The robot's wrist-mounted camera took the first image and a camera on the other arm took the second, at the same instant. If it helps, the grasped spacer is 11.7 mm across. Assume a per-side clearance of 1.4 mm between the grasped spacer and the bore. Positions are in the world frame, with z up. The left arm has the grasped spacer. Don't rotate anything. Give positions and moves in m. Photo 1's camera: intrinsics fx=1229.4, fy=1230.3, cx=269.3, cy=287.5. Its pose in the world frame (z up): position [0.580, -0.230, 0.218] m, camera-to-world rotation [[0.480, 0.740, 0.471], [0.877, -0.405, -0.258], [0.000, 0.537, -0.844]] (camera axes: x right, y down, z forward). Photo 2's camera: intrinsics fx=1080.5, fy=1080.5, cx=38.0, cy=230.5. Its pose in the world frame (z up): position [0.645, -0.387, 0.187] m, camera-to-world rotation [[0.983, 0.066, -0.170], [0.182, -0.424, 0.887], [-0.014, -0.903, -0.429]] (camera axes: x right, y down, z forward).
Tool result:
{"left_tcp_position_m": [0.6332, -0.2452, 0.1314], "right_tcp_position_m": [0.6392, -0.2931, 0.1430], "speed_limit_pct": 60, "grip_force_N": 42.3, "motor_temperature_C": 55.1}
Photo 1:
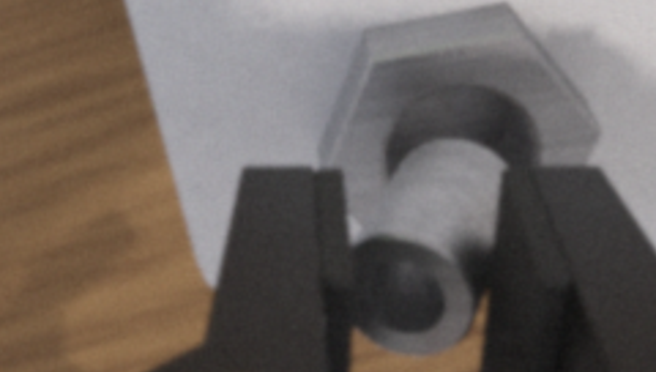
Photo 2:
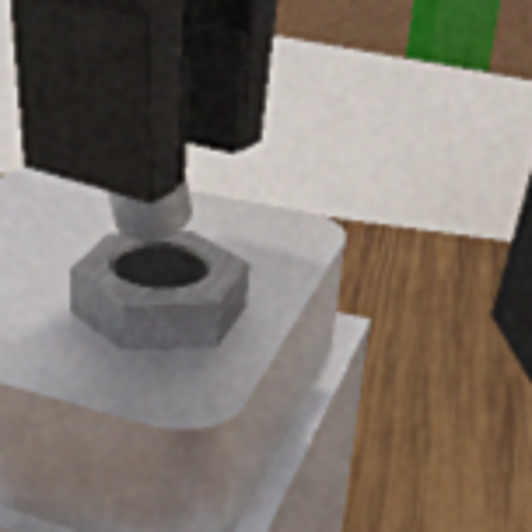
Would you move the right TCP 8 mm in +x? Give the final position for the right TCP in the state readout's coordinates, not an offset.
[0.6472, -0.2931, 0.1430]
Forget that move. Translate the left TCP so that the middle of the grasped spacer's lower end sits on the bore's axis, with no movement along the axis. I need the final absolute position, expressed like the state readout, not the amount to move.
[0.6345, -0.2441, 0.1314]
